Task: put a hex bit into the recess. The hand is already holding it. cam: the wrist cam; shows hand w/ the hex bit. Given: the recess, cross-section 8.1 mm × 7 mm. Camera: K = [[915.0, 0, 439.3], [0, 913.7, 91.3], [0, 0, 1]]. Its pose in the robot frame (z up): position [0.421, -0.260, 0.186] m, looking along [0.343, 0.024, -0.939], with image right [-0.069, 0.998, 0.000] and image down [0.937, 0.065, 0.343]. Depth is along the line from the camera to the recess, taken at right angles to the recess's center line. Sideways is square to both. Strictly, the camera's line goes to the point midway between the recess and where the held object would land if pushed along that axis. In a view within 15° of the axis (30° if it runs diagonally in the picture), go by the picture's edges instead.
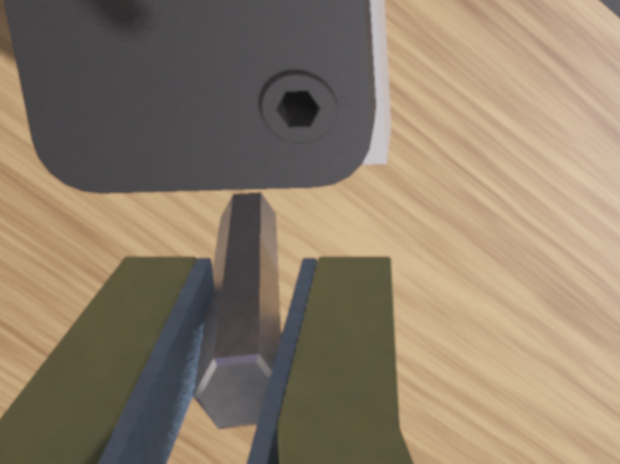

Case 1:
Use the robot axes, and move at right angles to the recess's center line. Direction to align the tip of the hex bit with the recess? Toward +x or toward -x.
-x
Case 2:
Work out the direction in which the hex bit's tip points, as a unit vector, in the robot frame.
[0.18, -0.17, -0.97]
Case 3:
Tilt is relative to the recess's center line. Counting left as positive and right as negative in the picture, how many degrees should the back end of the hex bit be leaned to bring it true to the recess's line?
6°
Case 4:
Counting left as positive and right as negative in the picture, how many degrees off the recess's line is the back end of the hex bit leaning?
-6°
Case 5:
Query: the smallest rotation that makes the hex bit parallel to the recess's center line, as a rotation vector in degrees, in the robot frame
[10, 10, 0]
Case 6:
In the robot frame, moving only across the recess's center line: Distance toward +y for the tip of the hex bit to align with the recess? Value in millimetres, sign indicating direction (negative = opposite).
1.8
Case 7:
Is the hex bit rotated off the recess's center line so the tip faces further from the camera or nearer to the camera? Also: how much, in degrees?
Further, 13°
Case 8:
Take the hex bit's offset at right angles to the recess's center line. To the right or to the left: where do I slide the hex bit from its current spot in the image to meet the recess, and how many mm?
To the right, 1.0 mm
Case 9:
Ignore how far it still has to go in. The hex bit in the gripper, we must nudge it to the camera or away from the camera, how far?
To the camera, 2.7 mm.
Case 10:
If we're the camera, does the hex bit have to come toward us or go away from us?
toward us
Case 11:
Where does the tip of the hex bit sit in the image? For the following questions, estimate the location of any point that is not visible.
(248, 214)
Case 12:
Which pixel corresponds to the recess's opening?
(298, 109)
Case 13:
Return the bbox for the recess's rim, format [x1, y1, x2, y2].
[277, 90, 319, 127]
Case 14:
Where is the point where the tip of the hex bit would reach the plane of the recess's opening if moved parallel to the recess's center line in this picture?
(288, 119)
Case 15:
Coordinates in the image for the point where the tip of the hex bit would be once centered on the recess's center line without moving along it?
(261, 201)
